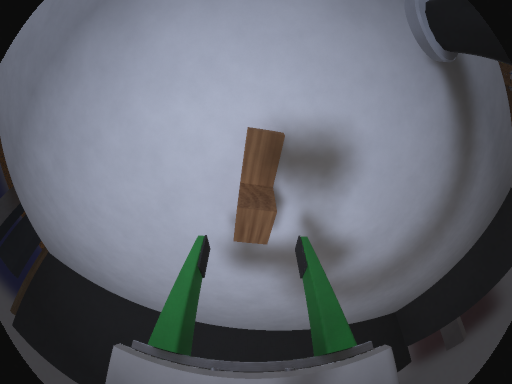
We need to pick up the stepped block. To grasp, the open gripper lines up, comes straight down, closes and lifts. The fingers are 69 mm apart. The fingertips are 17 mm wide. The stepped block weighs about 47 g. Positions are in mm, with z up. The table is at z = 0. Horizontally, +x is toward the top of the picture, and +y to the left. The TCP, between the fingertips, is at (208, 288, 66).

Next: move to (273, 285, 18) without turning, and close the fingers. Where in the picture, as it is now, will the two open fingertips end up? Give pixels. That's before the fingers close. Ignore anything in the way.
(212, 141) and (297, 142)

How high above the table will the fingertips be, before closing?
18 mm

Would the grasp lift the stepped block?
No

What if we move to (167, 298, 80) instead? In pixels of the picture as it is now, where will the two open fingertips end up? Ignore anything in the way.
(204, 280) and (280, 282)

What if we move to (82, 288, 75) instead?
(227, 306) and (280, 306)

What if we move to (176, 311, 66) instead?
(191, 262) and (265, 265)

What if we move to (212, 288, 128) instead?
(191, 316) and (312, 317)

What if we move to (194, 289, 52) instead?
(212, 239) and (289, 240)

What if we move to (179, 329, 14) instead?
(187, 222) and (247, 224)
